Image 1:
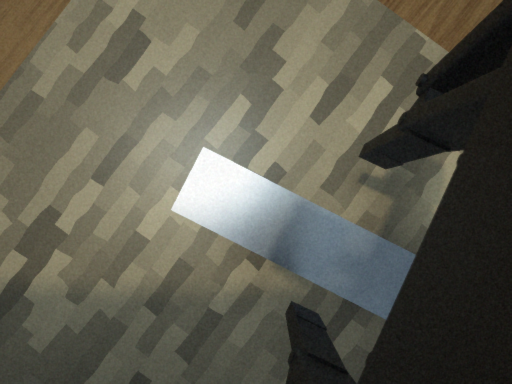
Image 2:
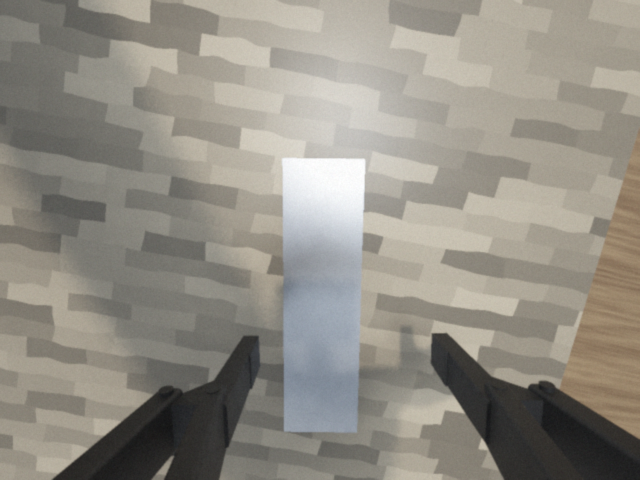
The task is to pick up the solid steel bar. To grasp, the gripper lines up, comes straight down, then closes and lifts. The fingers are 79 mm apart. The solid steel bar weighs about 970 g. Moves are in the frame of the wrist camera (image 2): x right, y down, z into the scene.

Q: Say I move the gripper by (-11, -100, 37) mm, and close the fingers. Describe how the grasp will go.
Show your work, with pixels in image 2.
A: Open fingertips: (252, 154) and (390, 151)
Their height above the table: 8 mm
Way in: clear.
The fingers overlap it by 8 mm from their tips.
Width at the pads: 44 mm
Once gripped, the pads press on it head-on.
Weight: about 970 g
Center of mass: (321, 299), 82 mm horizontally from the middle of where it's gripped
That's more twist than the pads can resist.
Answer: It swings in the fingers, since they grip too far from its center of mass.
